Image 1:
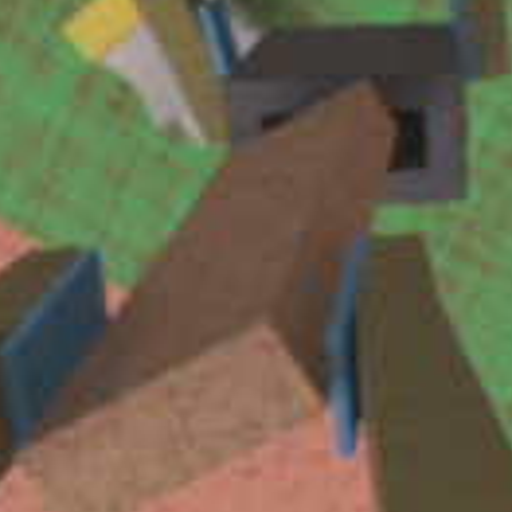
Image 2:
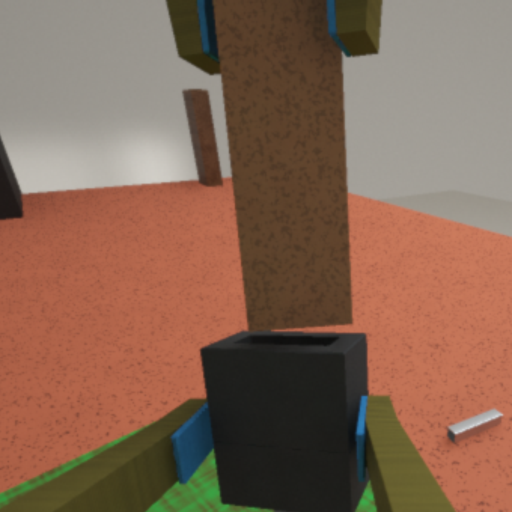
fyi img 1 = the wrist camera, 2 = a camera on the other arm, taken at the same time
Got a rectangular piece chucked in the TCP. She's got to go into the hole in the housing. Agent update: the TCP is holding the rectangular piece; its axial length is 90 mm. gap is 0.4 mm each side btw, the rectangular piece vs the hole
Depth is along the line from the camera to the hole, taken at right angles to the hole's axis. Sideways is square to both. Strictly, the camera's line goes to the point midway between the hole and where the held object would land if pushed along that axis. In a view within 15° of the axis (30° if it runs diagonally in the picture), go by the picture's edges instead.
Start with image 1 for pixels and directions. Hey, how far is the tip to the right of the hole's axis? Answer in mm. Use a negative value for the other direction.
-5.0

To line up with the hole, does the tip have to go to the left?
no

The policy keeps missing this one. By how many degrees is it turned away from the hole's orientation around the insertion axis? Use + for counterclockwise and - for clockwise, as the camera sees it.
26.9°

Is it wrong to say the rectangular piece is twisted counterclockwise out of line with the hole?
No

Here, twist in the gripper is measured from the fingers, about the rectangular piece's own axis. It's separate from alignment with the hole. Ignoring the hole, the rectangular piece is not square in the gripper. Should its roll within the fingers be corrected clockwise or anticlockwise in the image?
Clockwise

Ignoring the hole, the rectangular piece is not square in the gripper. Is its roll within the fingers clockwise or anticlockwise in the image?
Anticlockwise
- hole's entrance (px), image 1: (345, 142)
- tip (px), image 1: (311, 142)
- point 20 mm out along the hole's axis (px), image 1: (330, 180)
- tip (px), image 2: (300, 324)
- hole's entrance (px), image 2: (287, 339)
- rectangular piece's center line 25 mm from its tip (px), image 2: (293, 226)
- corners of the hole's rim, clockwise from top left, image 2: (232, 343), (251, 334), (340, 336), (328, 346)
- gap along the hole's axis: 4.7 mm
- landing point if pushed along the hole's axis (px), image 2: (301, 341)
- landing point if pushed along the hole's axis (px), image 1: (315, 134)
